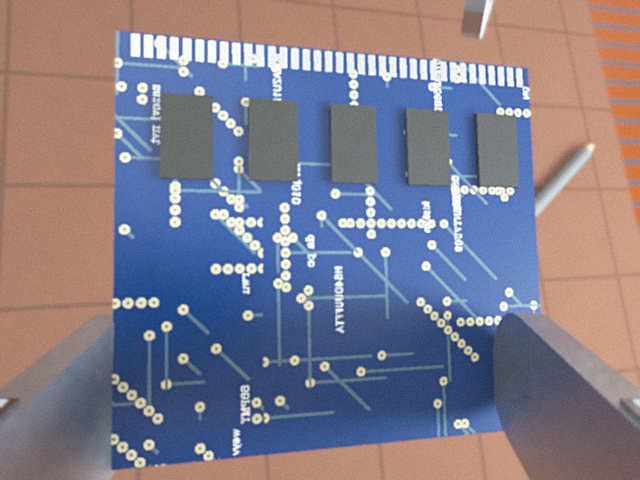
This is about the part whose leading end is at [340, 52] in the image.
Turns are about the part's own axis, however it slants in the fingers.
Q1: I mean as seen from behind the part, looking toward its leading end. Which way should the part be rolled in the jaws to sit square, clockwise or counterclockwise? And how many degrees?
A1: Counterclockwise, 14 deg
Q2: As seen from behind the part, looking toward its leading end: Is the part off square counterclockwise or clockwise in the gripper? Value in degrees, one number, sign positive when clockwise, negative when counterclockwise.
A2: +14
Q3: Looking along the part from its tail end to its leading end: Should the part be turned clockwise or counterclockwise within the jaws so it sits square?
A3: Counterclockwise
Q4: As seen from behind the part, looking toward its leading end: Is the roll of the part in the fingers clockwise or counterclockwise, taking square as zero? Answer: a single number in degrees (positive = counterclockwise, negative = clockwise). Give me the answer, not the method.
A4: -14
